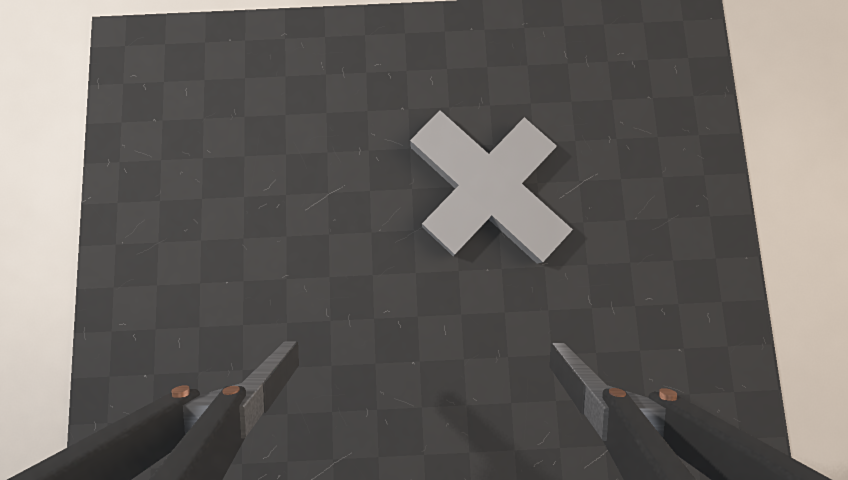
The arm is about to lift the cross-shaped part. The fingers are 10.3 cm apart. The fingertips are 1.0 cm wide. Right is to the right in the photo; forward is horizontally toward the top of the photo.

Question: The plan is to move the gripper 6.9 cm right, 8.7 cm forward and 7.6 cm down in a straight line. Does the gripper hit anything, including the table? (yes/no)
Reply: yes
